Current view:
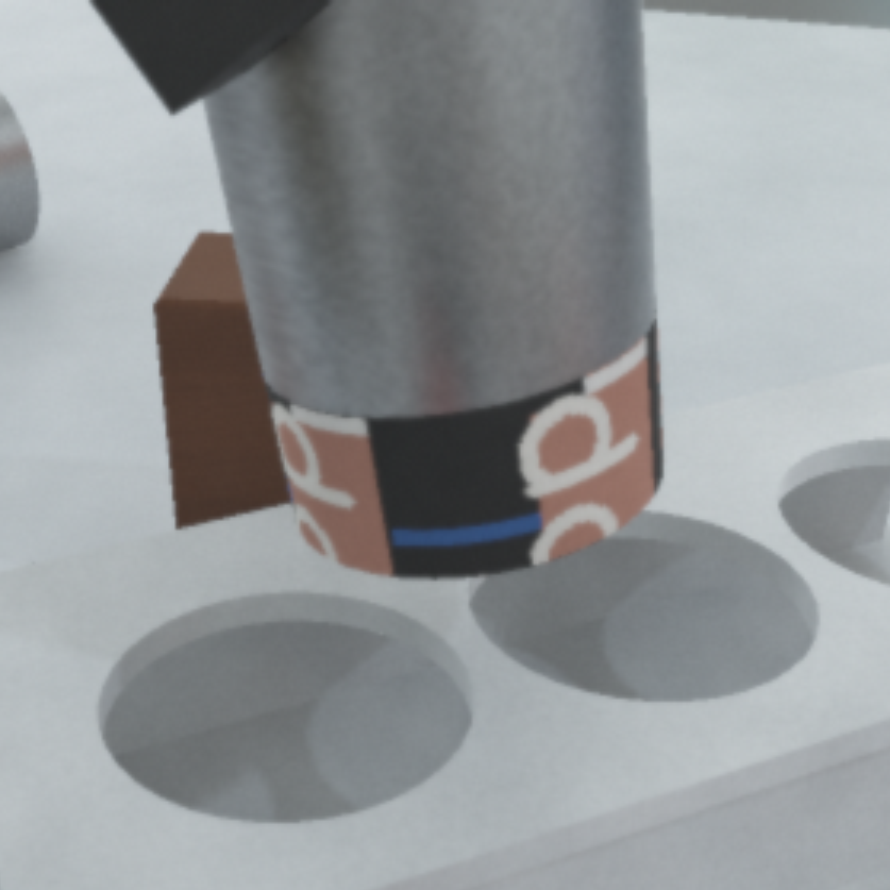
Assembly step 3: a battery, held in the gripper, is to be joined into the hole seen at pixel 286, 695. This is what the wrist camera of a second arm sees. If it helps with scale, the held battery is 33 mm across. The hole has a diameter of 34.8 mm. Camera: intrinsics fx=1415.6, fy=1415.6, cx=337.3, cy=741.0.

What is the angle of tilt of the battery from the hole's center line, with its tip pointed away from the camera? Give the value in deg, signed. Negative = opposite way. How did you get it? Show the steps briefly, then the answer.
If it were straight, the battery would be seen about 61° from end-on
It's seen about 63° from end-on
Its tail end leans 63 - 61 = 2° away from the camera, so its tip points towards the camera
=> -2
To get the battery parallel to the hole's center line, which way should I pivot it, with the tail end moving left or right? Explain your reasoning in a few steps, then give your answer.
Tip at [476, 486]
30 mm back along its center line: [429, 137]
If it were straight, that would be at [494, 136]
The difference has a component of 63.9 px left
At about 13.06 px/mm, that's 63.9 / 13.06 = 4.9 mm
Its tail end leans asin(4.9 / 30) = 9° that way, so its tip points right
=> right
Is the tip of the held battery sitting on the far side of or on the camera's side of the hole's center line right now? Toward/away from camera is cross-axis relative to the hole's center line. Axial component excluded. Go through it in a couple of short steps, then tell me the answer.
Tip at [476, 486], hole at [286, 695]
Gap along the axis ≈ 16.6 mm
Pushed straight in, it lands at [468, 638]
Its miss has a component of 57.4 px away from the camera
Scale that way ≈ 6.25 px/mm
Offset = 57.4 / 6.25 = 9.2 mm
=> far side
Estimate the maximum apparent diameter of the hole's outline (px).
376
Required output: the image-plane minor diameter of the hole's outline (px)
229
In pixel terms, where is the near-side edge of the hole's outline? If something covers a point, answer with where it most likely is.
[275, 822]
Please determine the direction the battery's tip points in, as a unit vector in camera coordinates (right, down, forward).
[0.18, 0.79, 0.58]
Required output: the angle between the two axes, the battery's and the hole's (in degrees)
10
